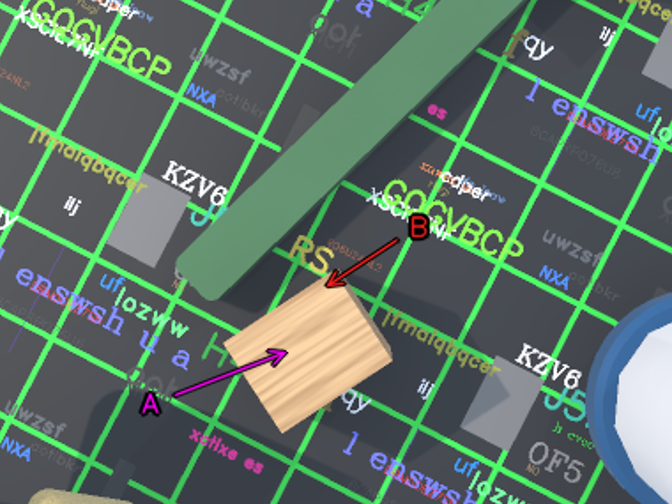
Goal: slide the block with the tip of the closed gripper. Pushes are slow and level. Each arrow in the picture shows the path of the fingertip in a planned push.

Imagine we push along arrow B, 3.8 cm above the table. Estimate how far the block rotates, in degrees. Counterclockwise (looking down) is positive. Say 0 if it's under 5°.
25
